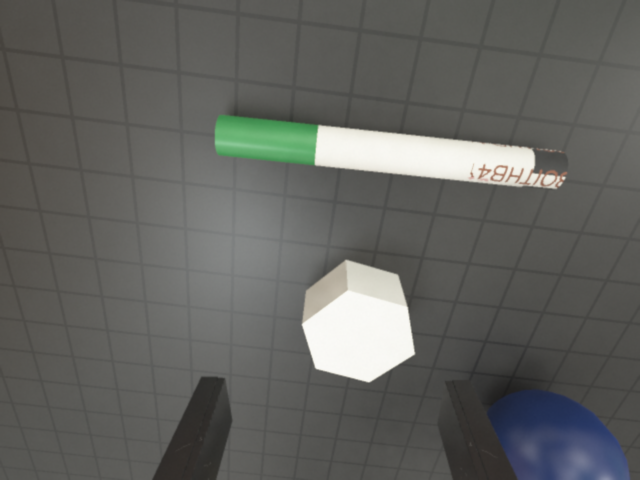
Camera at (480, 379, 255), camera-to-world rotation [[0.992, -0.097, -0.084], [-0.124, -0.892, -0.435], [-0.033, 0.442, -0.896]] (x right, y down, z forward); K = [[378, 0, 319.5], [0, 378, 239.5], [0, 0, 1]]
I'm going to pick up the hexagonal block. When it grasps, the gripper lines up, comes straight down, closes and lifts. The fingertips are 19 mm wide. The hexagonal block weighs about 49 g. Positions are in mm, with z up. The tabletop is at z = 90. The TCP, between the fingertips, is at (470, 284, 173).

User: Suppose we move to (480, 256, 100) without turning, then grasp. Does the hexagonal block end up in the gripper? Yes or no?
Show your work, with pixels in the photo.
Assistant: Open fingertips: (296, 321) and (423, 322)
Their height above the table: 10 mm
Way in: clear.
The fingers overlap it by 17 mm from their tips.
Width at the pads: 51 mm
Once gripped, the pads press on it about 5° from head-on.
Weight: about 49 g
Center of mass: (357, 320), 3 mm horizontally from the middle of where it's gripped
The pads can hold that.
Answer: Yes
